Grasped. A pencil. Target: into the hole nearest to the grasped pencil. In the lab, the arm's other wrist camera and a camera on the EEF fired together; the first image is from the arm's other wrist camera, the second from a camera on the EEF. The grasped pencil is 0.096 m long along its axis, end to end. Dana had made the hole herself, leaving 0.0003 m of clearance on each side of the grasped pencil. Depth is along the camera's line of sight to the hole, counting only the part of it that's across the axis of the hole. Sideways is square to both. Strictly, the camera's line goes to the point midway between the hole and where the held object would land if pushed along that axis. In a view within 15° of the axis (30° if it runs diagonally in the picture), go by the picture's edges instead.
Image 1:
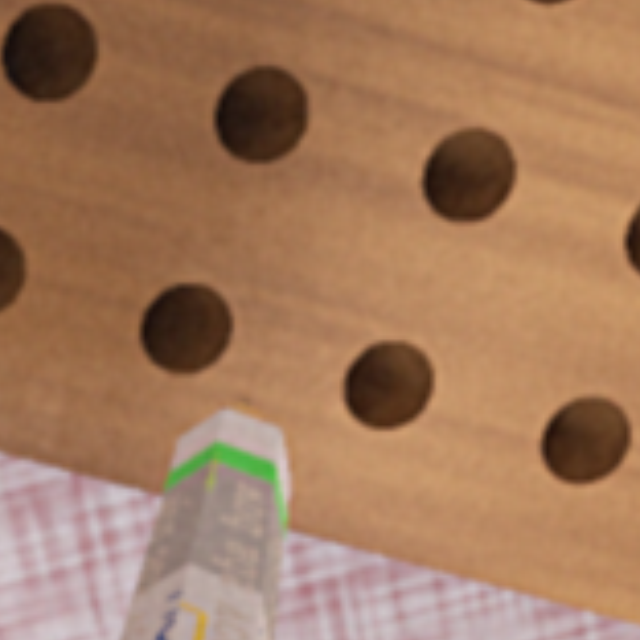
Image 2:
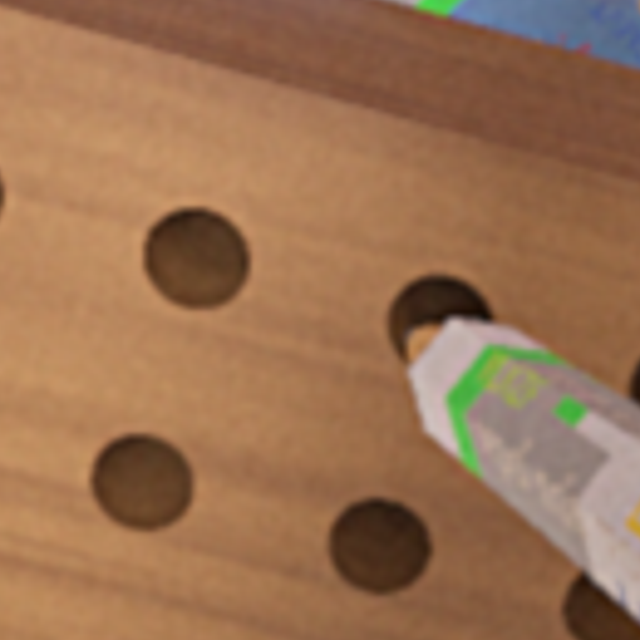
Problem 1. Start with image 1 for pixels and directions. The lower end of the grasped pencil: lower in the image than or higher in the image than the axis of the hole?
lower
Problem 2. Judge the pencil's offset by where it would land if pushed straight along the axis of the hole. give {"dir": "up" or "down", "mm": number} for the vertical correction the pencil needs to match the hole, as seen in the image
{"dir": "up", "mm": 4.5}
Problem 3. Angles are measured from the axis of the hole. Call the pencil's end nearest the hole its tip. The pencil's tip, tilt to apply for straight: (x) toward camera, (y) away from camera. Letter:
x
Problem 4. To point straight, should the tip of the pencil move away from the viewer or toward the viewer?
toward
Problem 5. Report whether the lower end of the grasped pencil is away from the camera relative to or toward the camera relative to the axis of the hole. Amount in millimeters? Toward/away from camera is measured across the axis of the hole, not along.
away, 2.8 mm
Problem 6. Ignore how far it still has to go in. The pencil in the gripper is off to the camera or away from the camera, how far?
Away from the camera, 2.8 mm.
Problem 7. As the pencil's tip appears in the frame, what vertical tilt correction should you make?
Tip tilted down
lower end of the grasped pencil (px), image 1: (244, 404)
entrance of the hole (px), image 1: (186, 329)
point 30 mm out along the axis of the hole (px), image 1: (314, 386)
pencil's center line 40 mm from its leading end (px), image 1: (210, 580)
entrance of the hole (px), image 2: (440, 325)
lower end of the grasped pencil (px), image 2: (411, 336)
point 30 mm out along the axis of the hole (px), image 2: (391, 471)
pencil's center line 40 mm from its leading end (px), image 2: (597, 473)
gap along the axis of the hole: 15.0 mm
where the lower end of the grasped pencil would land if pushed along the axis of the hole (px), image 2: (434, 275)
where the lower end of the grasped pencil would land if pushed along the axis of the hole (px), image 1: (187, 374)
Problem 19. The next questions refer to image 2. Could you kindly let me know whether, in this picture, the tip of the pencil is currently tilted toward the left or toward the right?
The tip is tilted toward the left.
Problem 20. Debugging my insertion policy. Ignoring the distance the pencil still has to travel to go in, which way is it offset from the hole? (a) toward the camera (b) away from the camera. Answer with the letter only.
a
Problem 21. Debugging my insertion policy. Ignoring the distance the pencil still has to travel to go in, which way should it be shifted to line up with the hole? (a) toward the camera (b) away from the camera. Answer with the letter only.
b
